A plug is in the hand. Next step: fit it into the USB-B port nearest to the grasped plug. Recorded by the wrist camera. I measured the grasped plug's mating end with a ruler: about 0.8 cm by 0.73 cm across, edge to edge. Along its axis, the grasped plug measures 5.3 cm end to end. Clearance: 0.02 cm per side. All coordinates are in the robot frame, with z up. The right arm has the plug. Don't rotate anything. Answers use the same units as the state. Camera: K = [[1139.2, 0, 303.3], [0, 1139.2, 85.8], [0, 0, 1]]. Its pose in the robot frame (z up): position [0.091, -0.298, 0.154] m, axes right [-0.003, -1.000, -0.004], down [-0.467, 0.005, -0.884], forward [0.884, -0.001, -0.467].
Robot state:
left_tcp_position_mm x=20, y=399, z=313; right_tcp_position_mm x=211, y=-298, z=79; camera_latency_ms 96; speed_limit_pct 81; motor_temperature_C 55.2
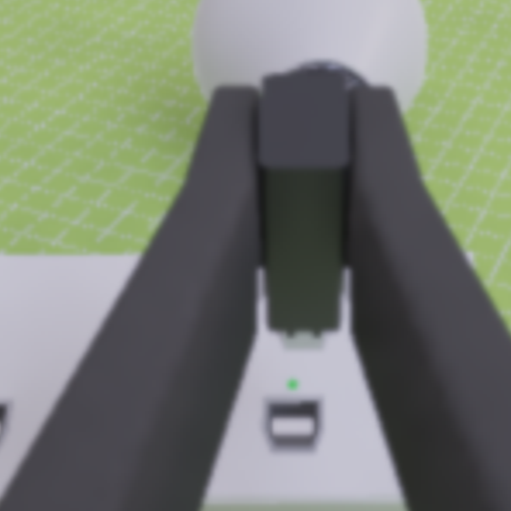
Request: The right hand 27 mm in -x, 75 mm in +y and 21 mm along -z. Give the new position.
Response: x=184, y=-223, z=58

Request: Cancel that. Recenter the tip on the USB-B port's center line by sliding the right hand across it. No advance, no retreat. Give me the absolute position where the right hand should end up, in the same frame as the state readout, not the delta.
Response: x=207, y=-296, z=77
